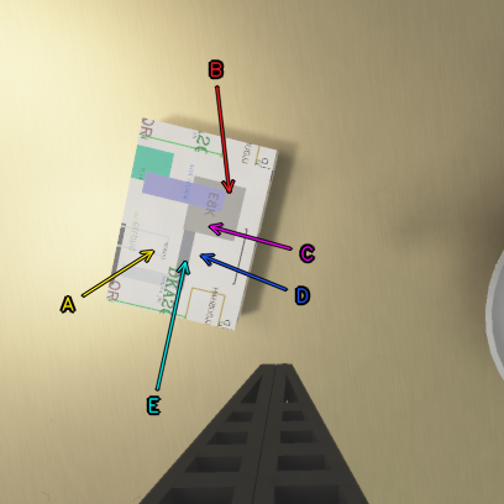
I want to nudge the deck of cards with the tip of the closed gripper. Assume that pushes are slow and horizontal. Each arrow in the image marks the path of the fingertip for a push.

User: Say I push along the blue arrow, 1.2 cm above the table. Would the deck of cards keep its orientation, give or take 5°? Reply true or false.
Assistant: false

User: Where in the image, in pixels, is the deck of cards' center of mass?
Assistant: (194, 223)

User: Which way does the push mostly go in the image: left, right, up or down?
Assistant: left

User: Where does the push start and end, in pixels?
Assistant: From (285, 289) to (202, 256)
